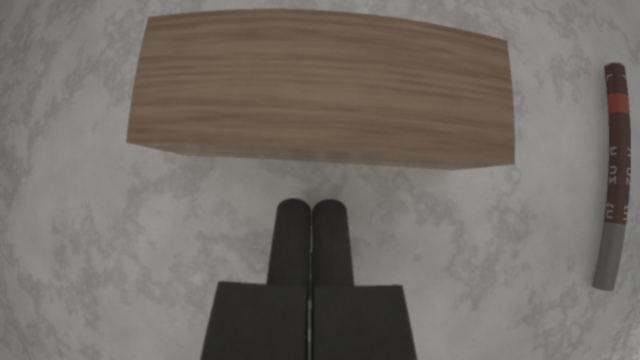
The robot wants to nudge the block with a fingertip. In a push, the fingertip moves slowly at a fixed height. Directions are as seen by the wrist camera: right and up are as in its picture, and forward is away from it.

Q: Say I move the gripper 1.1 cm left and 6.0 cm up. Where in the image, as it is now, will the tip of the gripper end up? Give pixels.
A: [284, 68]

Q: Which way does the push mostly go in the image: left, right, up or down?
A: up

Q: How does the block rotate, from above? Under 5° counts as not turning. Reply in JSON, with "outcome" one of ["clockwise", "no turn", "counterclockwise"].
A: {"outcome": "clockwise"}

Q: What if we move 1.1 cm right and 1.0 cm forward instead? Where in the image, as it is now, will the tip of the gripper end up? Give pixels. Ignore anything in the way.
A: [338, 216]
